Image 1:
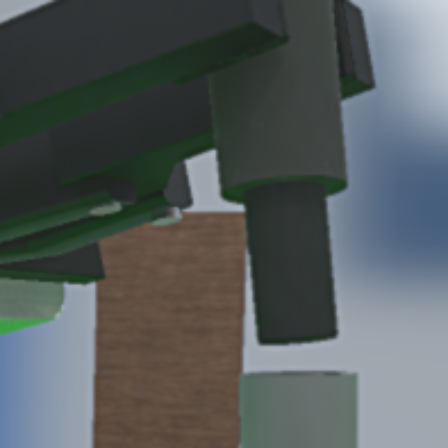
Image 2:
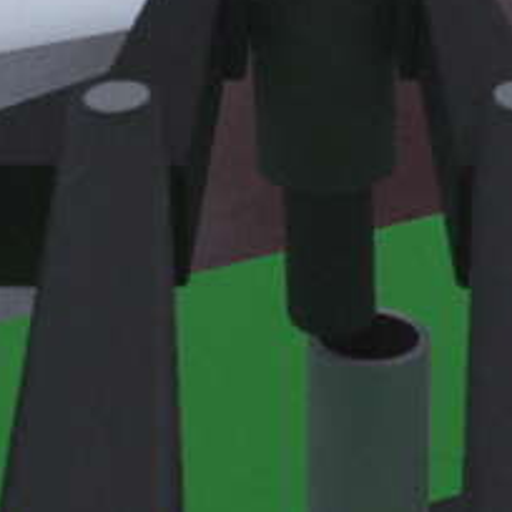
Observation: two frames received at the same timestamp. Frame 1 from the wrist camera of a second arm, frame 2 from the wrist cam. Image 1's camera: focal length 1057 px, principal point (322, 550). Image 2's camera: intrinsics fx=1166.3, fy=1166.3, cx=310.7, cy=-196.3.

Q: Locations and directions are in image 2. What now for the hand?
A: Swing the held component's tail end 2° right and 6° farther from the camera, pivoting on its leading end. Move the held component 4.0 mm right and 2.3 mm farther from the camera. Then slide it straight in.
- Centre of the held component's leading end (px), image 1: (298, 341)
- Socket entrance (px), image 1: (299, 372)
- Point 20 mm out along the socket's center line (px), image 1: (297, 184)
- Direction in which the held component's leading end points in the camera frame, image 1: [0.09, 0.99, 0.12]
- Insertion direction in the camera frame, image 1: [0.01, 0.98, 0.20]
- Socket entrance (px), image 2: (368, 335)
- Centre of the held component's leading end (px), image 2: (331, 312)
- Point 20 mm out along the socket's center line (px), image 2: (370, 149)
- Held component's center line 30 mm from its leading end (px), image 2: (322, 37)
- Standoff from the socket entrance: 3.4 mm
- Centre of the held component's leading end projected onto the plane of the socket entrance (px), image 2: (331, 344)
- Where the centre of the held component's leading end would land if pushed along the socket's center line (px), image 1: (298, 371)
